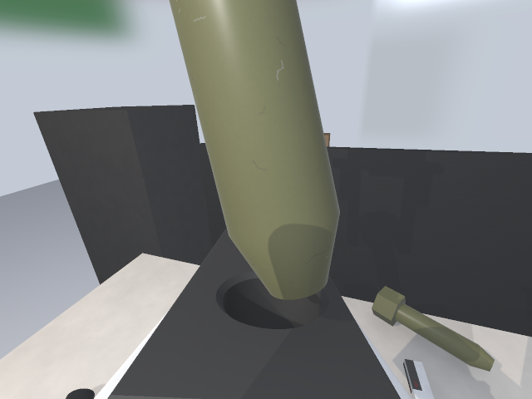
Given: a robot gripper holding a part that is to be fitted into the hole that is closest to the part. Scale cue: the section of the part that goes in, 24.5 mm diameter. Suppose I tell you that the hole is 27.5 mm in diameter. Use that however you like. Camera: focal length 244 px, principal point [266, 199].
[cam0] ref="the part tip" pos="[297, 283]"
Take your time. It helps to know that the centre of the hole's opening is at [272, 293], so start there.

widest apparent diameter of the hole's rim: 100 px
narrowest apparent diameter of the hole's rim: 51 px
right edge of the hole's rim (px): [321, 297]
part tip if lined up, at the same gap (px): [273, 262]
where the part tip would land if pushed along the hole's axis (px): [295, 320]

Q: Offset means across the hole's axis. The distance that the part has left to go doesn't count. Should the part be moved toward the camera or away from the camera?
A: away from the camera

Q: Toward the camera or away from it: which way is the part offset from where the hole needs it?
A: Toward
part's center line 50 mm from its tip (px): [245, 57]

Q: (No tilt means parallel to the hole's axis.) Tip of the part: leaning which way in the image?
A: Right
